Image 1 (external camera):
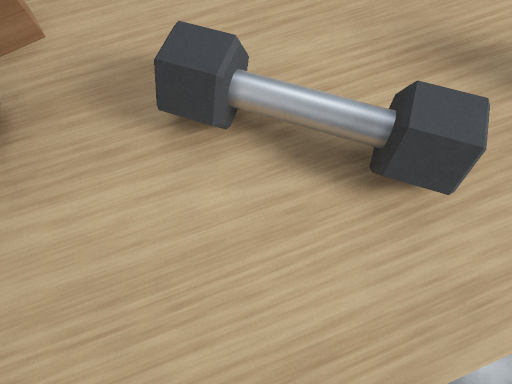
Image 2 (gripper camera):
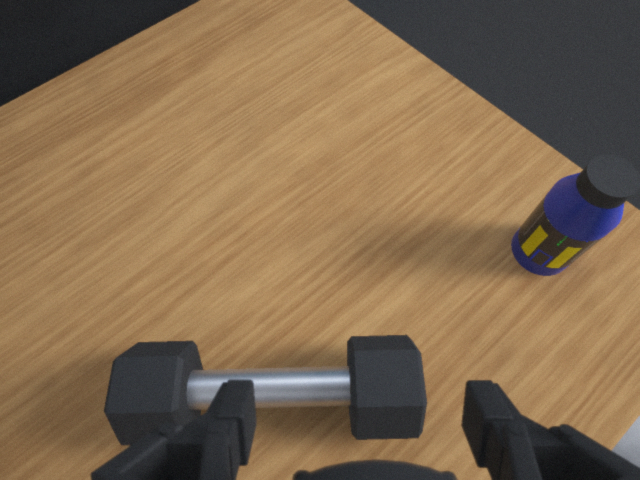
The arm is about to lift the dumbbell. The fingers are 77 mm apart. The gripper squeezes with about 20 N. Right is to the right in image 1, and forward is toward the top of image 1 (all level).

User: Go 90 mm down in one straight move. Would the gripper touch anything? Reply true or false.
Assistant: false
